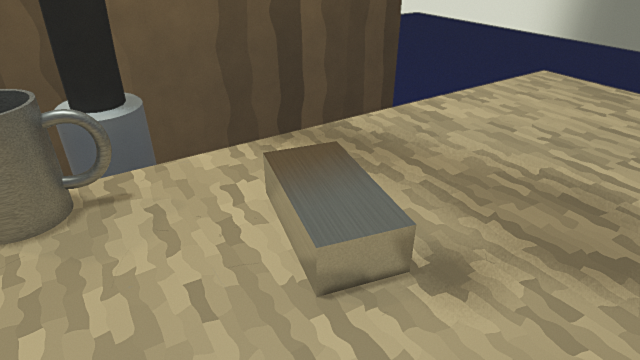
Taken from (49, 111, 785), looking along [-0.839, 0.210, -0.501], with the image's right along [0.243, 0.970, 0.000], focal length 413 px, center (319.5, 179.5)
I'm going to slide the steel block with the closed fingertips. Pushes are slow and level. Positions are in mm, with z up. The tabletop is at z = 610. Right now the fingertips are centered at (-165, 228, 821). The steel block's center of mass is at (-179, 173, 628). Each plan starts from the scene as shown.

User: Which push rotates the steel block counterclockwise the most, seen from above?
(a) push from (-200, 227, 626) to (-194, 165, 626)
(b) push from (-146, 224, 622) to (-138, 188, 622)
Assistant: (a)

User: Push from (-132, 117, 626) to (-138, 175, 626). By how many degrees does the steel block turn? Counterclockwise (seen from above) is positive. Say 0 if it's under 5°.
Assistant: 21

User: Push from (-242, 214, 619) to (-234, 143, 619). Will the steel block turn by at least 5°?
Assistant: Yes.

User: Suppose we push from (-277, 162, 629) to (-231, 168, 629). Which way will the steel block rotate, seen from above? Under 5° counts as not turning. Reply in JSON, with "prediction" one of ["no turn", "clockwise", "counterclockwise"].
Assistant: {"prediction": "no turn"}

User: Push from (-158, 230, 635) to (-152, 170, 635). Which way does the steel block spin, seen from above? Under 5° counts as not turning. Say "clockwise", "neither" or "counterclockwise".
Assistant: clockwise

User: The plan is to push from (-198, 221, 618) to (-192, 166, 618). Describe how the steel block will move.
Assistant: It slides, and turns counterclockwise by about 25° (seen from above).

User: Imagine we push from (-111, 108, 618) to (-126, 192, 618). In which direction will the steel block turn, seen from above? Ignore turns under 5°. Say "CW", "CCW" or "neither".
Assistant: CCW

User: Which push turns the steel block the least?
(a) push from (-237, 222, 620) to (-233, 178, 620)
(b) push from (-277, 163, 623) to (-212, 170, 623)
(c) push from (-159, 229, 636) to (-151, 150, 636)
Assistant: (b)
